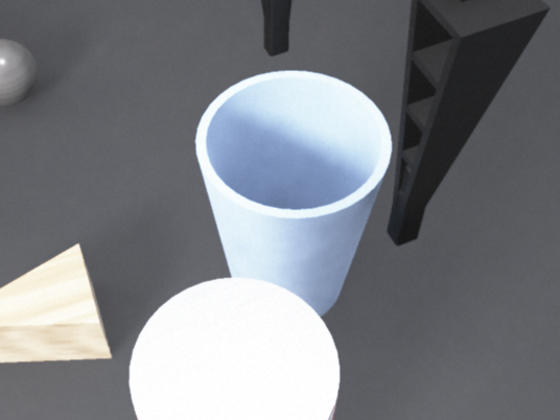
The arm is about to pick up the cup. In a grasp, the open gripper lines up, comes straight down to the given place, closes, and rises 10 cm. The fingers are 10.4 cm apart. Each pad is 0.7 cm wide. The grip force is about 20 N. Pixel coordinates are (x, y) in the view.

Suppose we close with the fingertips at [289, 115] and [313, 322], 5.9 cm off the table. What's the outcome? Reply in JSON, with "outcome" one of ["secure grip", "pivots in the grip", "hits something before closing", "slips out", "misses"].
{"outcome": "secure grip"}
